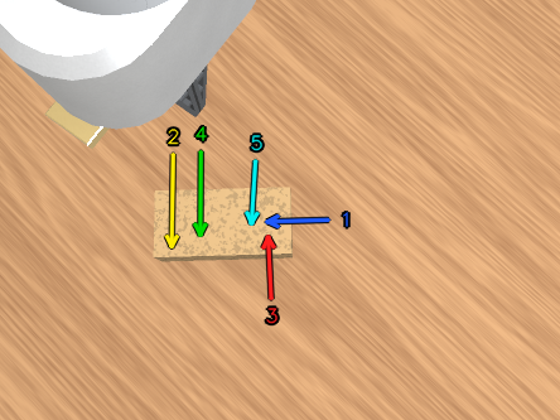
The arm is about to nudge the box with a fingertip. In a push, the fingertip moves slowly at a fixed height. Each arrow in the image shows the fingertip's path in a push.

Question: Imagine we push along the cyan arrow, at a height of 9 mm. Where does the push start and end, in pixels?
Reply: From (255, 161) to (251, 223)

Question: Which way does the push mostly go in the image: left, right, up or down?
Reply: down

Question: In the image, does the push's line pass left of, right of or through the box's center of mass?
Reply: Right of it

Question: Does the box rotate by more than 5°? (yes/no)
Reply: yes
